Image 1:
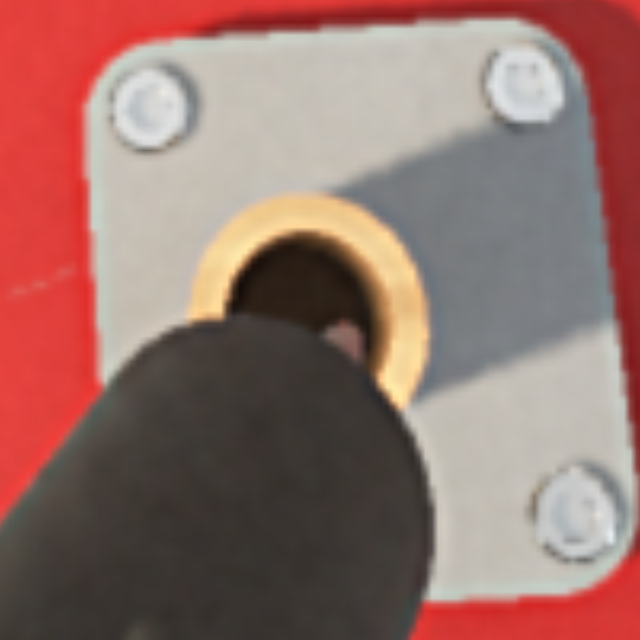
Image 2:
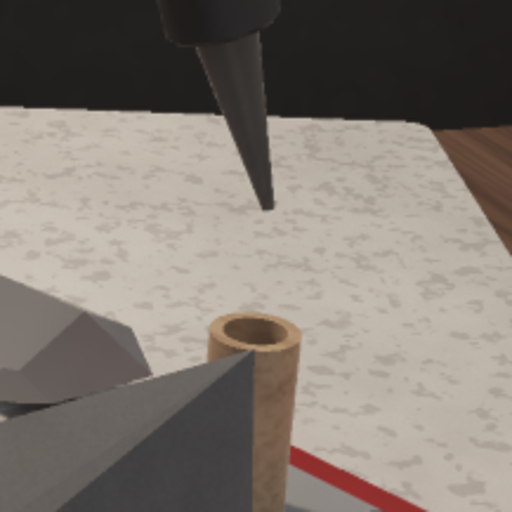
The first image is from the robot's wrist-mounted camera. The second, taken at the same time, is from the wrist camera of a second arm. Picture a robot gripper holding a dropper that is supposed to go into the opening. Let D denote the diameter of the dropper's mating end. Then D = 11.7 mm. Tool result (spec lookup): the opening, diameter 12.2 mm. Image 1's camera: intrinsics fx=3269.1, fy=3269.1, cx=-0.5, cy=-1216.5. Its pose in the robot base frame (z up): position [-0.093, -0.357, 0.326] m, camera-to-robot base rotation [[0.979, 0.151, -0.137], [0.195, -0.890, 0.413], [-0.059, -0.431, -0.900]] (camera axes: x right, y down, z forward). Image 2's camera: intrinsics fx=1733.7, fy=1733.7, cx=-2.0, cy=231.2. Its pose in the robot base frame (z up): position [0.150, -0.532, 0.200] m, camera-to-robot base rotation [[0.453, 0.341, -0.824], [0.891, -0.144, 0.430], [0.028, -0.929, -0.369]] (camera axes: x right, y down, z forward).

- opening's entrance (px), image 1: [308, 322]
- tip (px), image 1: [345, 343]
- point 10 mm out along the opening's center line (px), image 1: [311, 321]
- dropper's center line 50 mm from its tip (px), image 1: [202, 600]
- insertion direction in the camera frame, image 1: [0.06, 0.43, 0.90]
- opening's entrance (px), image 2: [255, 331]
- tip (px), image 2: [268, 208]
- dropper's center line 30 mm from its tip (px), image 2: [230, 52]
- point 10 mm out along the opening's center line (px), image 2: [259, 281]
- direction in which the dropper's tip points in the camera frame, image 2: [0.27, 0.89, 0.35]
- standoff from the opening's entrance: 2.52 cm
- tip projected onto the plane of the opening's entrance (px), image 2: [256, 336]
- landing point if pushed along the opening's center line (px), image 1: [332, 343]
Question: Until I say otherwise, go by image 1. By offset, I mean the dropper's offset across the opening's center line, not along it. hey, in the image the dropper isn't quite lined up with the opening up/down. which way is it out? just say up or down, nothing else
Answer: down
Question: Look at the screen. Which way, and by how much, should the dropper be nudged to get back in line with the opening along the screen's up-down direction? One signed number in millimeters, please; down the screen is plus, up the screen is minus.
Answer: -1.4 mm
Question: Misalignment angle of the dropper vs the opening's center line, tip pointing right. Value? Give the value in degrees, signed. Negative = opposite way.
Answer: 11
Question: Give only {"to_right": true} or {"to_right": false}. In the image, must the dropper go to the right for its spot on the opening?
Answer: {"to_right": false}
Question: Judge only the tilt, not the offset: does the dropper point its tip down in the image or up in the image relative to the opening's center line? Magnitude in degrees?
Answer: up, 14°
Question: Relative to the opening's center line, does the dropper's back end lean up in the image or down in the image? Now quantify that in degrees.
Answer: down, 14°
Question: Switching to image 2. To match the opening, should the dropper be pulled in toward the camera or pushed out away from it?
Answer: Pushed out
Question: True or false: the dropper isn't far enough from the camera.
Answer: True
